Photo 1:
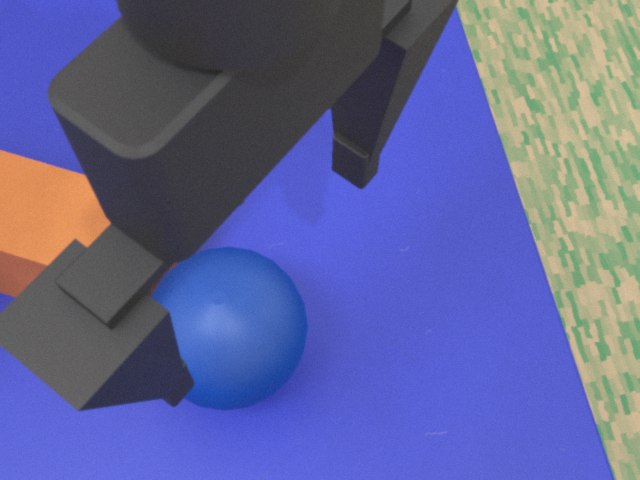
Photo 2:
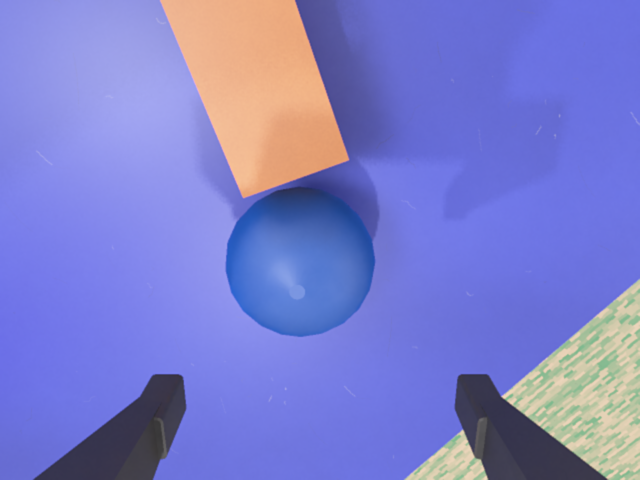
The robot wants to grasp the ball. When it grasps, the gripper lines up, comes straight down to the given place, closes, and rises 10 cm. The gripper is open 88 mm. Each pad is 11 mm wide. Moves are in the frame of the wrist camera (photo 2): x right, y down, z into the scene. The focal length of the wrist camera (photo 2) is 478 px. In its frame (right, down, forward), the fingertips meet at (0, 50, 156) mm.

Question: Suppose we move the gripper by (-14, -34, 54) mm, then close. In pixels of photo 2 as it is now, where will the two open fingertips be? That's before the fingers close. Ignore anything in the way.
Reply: (187, 276) and (388, 276)

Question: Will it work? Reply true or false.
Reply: true

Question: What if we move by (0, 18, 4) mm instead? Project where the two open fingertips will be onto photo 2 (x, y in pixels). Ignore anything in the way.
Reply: (189, 443) and (451, 443)

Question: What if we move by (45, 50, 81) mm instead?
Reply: (323, 441) and (500, 441)
